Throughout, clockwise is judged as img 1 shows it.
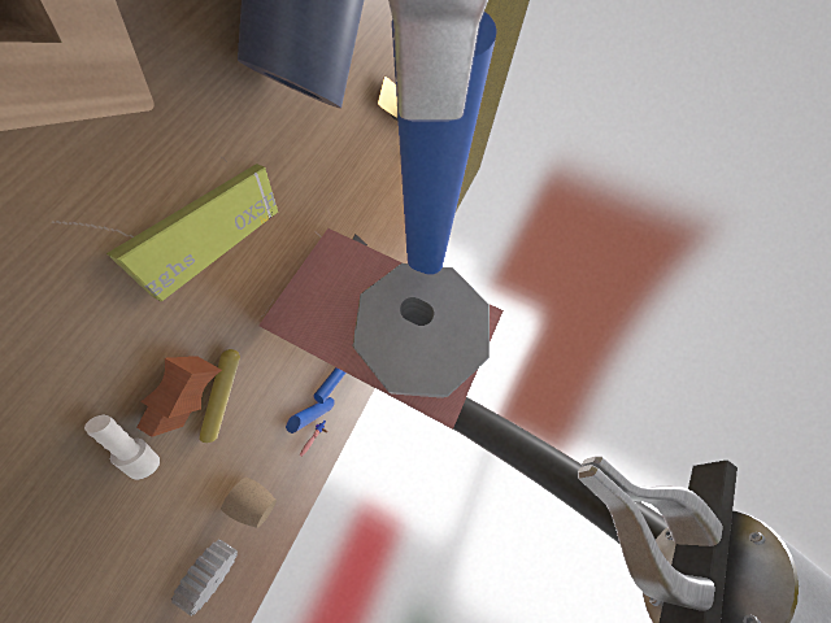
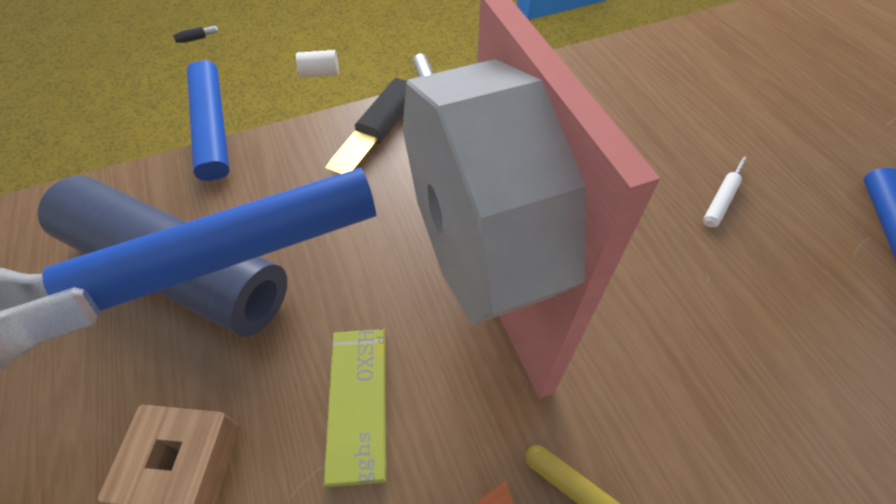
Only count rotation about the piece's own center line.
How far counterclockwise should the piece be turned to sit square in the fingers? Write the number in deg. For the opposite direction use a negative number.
21
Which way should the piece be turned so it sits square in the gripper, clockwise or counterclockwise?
counterclockwise
